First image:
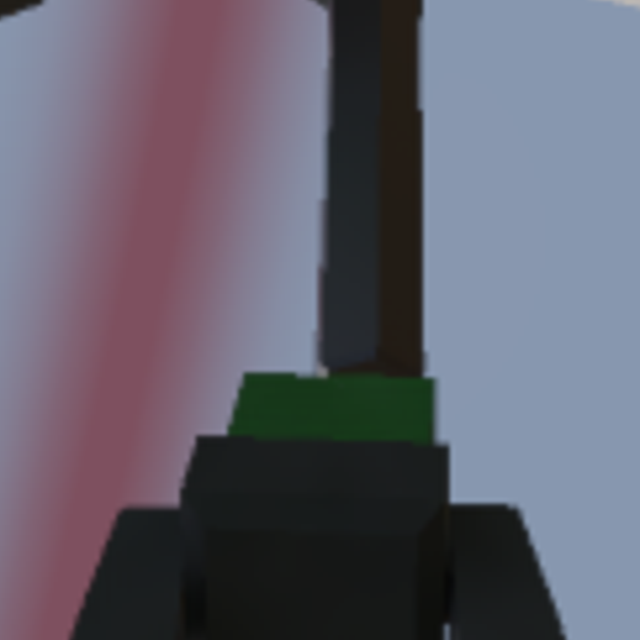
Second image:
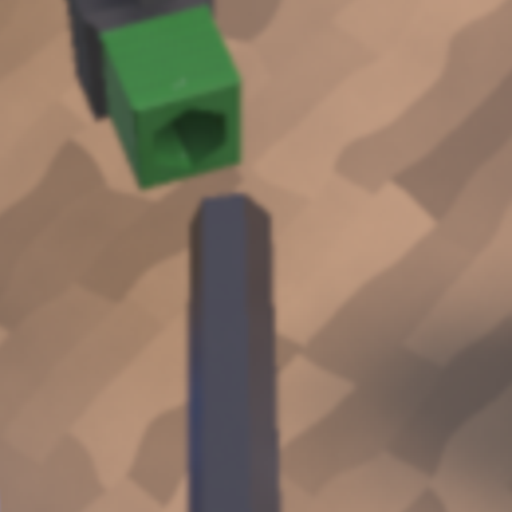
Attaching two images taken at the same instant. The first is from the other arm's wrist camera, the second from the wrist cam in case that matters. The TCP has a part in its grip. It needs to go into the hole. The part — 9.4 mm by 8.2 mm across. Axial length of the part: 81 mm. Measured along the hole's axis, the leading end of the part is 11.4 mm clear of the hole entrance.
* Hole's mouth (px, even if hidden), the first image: (341, 450)

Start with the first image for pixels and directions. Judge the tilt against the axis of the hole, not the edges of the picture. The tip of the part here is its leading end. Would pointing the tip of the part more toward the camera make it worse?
No

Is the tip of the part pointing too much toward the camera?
No
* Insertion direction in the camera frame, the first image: [-0.09, 0.36, -0.93]
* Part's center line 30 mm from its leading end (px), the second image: (232, 433)
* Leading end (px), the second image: (229, 216)
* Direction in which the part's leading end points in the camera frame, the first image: [-0.03, 0.64, -0.77]
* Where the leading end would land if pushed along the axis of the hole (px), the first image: (357, 460)
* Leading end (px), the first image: (368, 395)

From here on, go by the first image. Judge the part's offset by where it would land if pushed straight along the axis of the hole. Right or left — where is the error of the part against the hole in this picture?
Right

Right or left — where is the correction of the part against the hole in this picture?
Left

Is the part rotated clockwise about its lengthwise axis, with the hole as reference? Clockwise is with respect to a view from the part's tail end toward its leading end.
Yes

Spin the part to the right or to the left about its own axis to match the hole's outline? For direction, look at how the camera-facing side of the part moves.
Right
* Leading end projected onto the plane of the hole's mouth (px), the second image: (197, 143)
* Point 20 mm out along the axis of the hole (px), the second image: (249, 269)
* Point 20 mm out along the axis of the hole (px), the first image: (361, 341)
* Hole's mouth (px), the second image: (190, 138)
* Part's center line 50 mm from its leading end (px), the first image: (373, 29)

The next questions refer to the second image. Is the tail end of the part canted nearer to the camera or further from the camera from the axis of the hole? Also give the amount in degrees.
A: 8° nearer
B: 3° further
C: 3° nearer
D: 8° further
A

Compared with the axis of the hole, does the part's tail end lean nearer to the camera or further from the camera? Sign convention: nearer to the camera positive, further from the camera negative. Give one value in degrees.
+8

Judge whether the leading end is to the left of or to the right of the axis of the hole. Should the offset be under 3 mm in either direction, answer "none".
none
